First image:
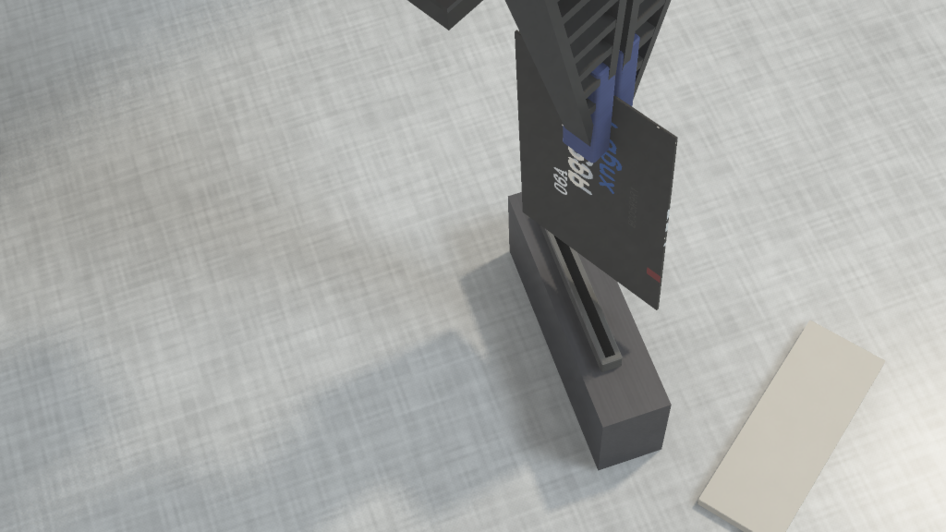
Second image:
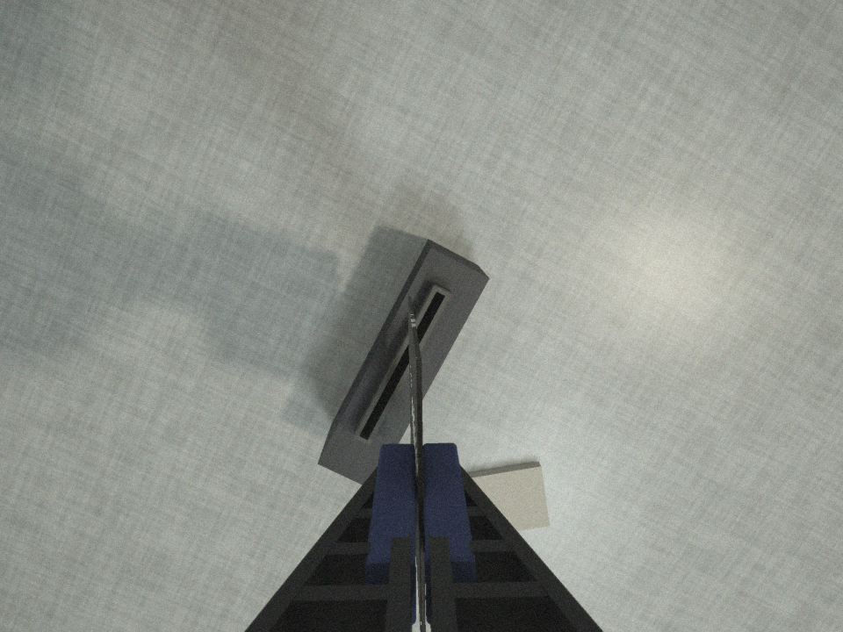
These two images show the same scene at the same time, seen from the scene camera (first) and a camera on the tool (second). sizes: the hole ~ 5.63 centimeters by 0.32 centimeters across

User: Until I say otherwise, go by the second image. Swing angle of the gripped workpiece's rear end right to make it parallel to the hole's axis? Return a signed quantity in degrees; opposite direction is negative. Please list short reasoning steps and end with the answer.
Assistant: Leading end at (410, 380)
50 mm back along its center line: (415, 437)
If it were straight, that would be at (409, 447)
The difference has a component of 5.2 px right
At about 4.28 px/mm, that's 5.2 / 4.28 = 1.2 mm
Its rear end leans asin(1.2 / 50) = 1° that way, so its leading end points left
Answer: -1
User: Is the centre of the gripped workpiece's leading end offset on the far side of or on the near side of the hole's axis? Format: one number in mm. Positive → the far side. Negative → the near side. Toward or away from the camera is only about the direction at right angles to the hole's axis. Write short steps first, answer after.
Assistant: The second image: leading end at (410, 380), hole at (401, 367)
The first image: leading end at (589, 259), hole at (577, 279)
Let g be the gap along the axis, d the offset away from the second image's camera, and s the offset to the right in the second image
s ≈ 3.3 mm
In the second image it looks 4.0 mm out along the axis: 0.29 g + 0.96 d - 0.03 s = 4.0
In the first image it looks 6.2 mm out along the axis: 0.47 g - 0.58 d + 0.66 s = 6.2
Solving: g = 10.1 mm, d = 1.2 mm
Answer: 1.2
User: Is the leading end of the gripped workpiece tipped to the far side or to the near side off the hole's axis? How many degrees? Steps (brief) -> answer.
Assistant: If it were straight, the gripped workpiece would be seen about 18° from end-on
It's seen about 15° from end-on
Its rear end leans 18 - 15 = 3° to the near side, so its leading end points to the far side
Answer: Far side, 3°
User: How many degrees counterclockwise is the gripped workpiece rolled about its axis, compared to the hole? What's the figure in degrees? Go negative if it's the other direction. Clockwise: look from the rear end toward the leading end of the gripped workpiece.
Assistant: 28
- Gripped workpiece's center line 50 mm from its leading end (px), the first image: (591, 164)
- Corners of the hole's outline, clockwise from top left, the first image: (542, 207), (551, 204), (615, 354), (605, 357)
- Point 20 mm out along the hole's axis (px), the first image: (579, 247)
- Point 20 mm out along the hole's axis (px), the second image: (399, 387)
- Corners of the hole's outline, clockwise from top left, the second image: (436, 291), (445, 295), (367, 440), (359, 436)
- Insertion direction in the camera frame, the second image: [-0.01, -0.21, 0.98]
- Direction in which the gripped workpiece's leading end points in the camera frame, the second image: [-0.04, -0.16, 0.99]
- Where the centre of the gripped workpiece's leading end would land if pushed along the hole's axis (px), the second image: (411, 371)
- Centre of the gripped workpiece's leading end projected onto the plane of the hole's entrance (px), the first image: (587, 274)
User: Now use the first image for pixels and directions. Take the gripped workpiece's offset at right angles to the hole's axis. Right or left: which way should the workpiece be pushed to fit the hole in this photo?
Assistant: It should be pushed to the left.
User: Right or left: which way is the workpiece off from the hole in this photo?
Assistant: It's off to the right.
